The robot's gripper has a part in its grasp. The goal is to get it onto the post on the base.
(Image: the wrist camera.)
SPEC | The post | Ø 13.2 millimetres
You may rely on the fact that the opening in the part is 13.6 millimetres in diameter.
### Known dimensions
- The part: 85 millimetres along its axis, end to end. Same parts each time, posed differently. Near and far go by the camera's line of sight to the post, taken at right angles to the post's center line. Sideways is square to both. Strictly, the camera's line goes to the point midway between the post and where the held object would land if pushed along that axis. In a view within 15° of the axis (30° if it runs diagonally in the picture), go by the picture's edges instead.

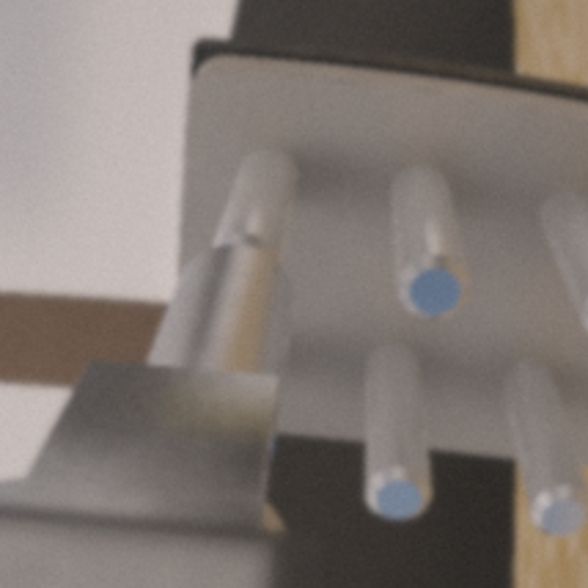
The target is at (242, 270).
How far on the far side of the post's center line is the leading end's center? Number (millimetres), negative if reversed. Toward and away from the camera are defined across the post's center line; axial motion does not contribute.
0.0
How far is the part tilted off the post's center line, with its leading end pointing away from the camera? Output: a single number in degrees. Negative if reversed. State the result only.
0
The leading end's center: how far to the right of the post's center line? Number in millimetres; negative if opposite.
0.0
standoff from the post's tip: 12.6 mm

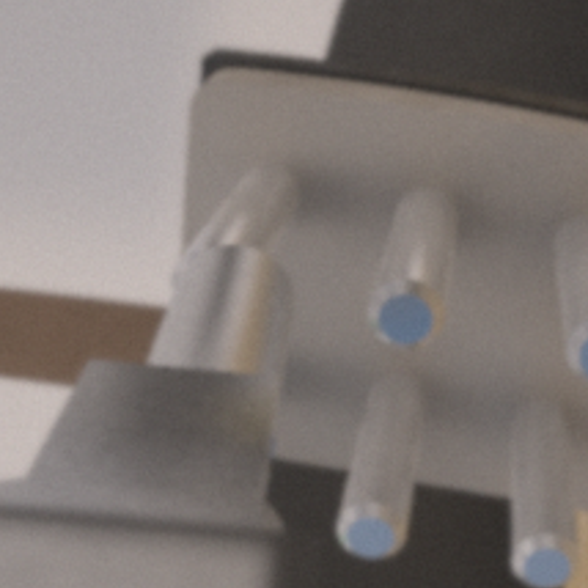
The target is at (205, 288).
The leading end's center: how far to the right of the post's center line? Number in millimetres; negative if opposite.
5.2
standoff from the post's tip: 3.1 mm

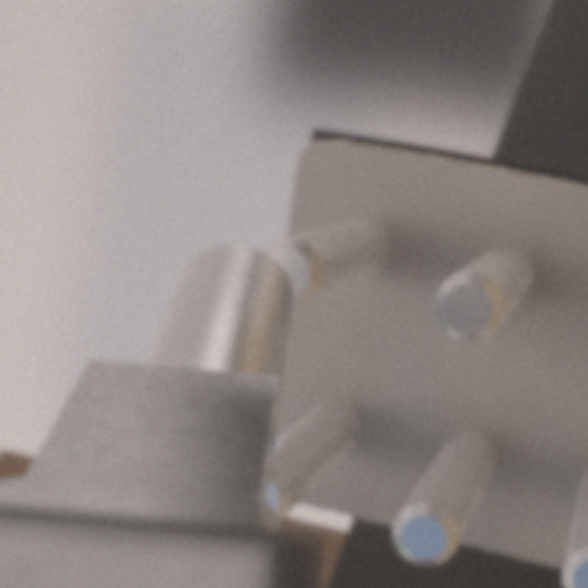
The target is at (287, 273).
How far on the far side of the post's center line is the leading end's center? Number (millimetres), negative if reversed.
1.9
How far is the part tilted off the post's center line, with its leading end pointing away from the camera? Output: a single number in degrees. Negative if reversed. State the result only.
8
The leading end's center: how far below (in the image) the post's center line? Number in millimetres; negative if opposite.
1.0
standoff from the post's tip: 23.7 mm

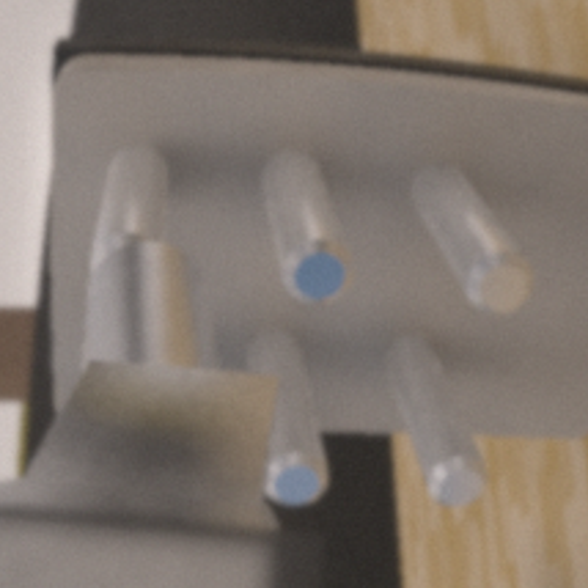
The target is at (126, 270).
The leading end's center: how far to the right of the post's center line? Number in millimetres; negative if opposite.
4.0
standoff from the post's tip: 11.8 mm

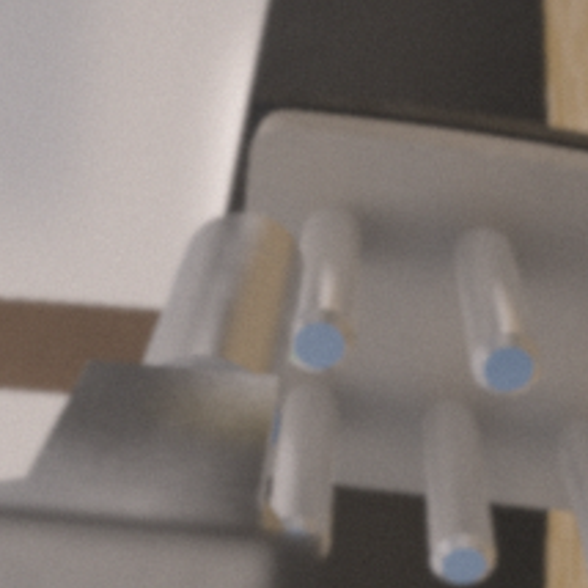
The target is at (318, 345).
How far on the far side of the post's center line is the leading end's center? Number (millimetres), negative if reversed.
-15.8
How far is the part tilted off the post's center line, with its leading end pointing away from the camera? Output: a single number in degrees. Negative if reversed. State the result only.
-4
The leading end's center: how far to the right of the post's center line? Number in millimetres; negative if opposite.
-15.3
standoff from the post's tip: 7.9 mm

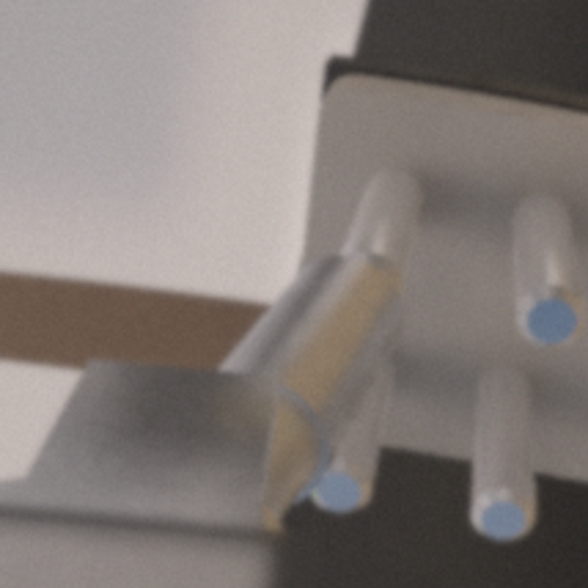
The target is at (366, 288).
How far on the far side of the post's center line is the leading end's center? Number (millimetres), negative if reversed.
-3.3
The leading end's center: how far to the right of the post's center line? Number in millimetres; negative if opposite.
-2.4
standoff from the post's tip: 19.4 mm

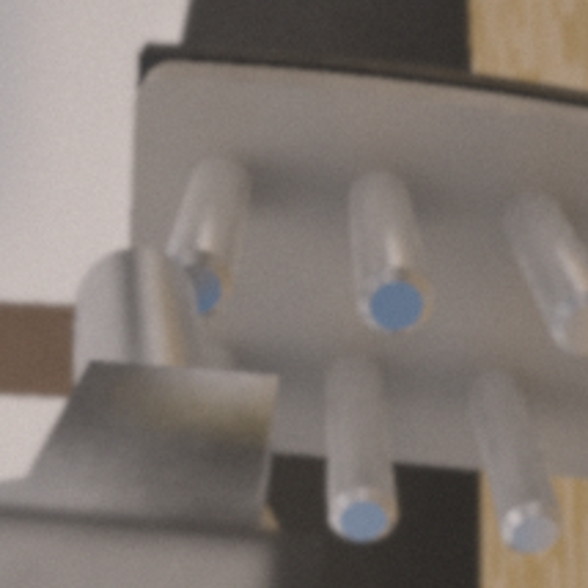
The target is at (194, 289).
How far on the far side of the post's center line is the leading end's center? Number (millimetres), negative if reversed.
3.5
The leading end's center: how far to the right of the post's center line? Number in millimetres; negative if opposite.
-8.9
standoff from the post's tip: 4.0 mm

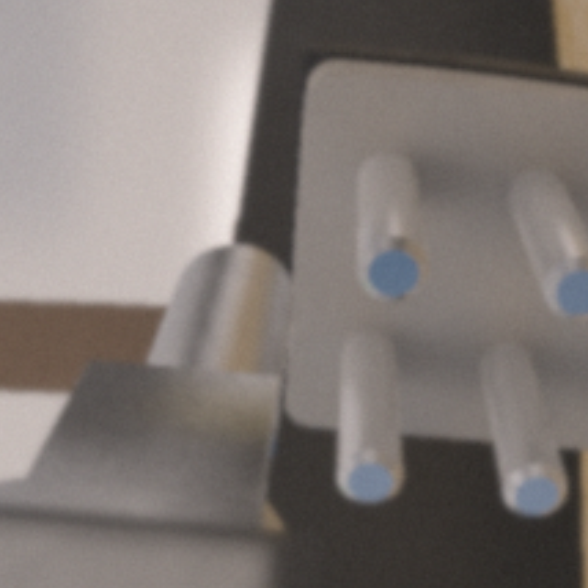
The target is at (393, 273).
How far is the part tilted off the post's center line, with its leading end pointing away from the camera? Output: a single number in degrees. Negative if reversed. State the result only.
0
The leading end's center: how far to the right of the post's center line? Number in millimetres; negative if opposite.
-26.9
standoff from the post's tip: 15.4 mm
